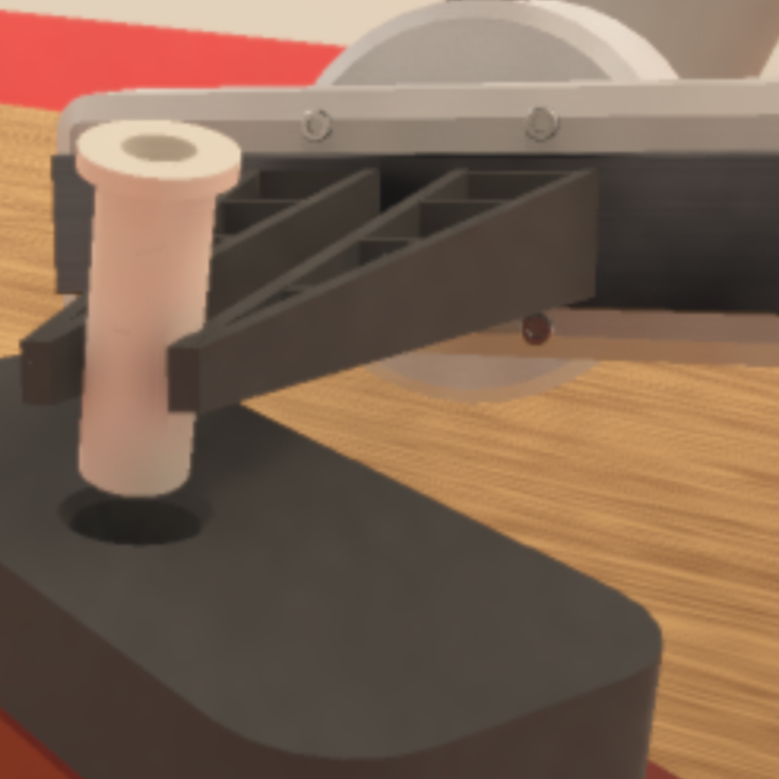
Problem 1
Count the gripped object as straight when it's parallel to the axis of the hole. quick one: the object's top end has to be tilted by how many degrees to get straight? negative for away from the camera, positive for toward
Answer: -8°

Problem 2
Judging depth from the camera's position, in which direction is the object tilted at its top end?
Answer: Toward the camera's position

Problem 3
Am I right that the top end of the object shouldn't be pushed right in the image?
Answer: Yes

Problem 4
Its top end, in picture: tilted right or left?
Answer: right

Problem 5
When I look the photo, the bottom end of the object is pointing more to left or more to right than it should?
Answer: left
